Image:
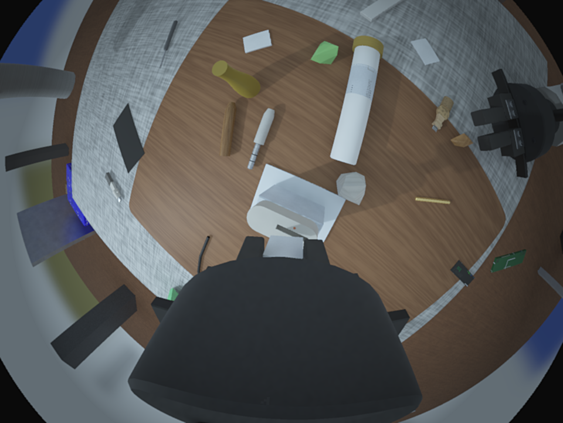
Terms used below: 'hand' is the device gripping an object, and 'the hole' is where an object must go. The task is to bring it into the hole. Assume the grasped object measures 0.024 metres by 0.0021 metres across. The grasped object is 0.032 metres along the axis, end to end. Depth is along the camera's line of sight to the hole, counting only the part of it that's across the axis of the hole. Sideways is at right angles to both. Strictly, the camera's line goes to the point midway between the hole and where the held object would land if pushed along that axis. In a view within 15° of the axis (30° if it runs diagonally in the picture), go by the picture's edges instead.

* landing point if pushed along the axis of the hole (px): (287, 234)
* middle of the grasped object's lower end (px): (286, 237)
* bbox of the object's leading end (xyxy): [270, 235, 302, 239]
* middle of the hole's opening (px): (292, 233)
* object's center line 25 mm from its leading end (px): (283, 253)
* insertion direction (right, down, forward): [0.25, -0.29, 0.92]
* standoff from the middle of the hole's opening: 4.8 mm
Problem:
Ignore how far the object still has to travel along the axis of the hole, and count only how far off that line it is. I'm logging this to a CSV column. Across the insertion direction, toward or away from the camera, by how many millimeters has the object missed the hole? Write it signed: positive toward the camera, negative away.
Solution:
-2.4
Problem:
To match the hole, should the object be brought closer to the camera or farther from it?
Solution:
Closer
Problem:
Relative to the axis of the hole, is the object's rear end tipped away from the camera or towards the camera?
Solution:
towards
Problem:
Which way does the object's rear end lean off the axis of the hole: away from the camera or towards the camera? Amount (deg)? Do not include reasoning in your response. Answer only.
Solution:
towards, 5 degrees
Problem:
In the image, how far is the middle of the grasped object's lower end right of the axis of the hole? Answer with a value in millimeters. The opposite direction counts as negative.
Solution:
-2.4
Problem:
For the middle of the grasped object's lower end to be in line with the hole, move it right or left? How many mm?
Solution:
right, 2.4 mm
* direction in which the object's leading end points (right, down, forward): [0.12, -0.26, 0.96]
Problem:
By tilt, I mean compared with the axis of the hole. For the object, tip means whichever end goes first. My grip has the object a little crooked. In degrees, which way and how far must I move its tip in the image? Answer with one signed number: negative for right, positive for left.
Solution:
-6°
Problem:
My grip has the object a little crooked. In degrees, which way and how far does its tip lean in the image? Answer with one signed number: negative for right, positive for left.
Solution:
6°
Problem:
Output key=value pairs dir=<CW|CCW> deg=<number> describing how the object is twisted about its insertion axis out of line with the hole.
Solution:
dir=CCW deg=20
